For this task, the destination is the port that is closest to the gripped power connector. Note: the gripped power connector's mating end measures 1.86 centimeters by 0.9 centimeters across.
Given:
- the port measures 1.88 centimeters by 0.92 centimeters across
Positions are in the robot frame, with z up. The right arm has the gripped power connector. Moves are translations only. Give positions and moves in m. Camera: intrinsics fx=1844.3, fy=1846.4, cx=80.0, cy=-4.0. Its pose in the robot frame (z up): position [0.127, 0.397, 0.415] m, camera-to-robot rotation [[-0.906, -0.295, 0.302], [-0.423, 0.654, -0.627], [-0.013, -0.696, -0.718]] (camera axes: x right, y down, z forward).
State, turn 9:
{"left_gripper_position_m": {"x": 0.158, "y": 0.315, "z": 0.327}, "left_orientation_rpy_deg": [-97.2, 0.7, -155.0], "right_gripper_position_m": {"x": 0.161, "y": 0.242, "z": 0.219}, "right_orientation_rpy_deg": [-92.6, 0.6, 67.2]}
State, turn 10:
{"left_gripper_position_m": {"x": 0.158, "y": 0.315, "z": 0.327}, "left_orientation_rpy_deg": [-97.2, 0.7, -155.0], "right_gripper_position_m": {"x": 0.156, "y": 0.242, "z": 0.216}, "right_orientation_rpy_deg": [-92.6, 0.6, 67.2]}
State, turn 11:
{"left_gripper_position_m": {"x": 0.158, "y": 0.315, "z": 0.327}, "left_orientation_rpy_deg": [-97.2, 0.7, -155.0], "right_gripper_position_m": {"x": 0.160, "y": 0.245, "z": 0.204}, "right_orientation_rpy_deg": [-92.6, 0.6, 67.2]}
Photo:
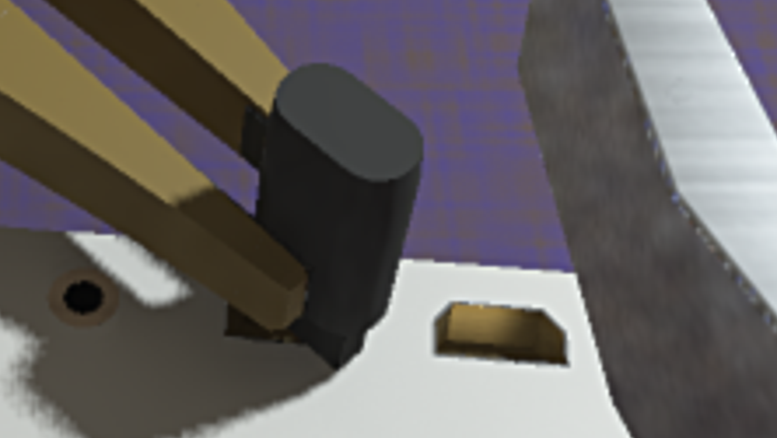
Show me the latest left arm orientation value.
[-97.2, 0.7, -155.0]
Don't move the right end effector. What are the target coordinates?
{"x": 0.160, "y": 0.245, "z": 0.204}
